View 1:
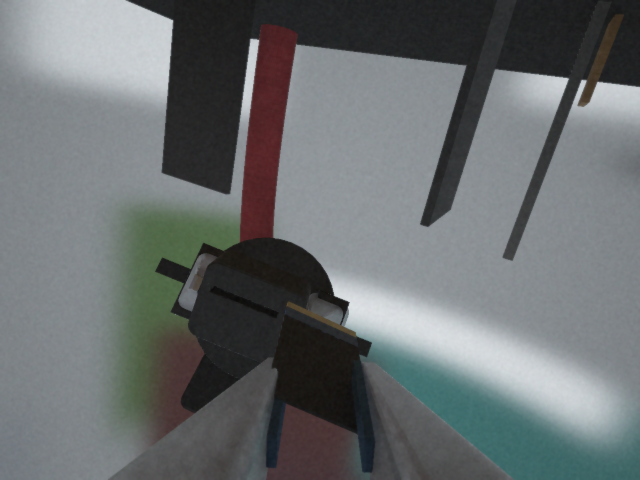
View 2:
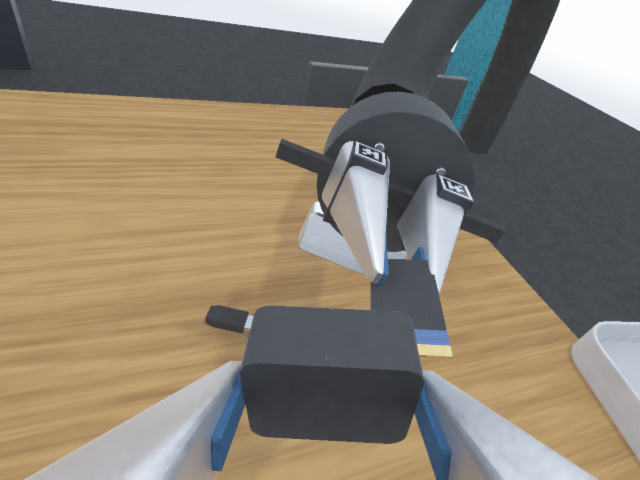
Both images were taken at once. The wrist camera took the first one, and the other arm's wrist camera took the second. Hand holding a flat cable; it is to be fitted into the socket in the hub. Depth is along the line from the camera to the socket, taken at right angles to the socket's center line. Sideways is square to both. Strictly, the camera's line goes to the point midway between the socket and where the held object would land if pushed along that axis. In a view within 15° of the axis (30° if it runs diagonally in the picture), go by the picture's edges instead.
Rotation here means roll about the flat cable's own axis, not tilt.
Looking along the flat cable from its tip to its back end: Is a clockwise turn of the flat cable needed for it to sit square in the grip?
yes
